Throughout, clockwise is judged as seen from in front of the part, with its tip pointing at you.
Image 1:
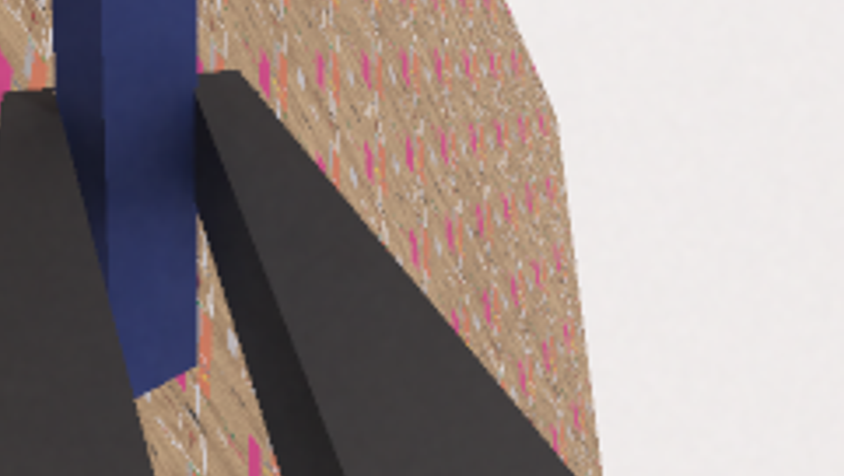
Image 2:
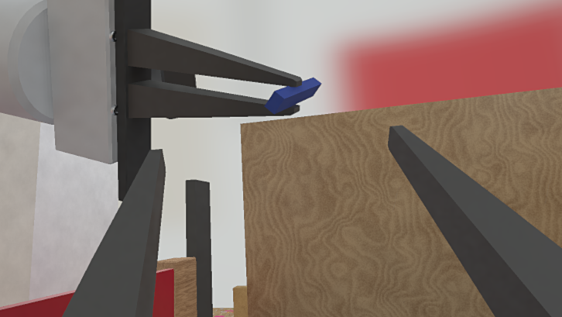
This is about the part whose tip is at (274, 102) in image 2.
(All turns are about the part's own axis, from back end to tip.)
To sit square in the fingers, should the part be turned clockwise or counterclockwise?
Counterclockwise
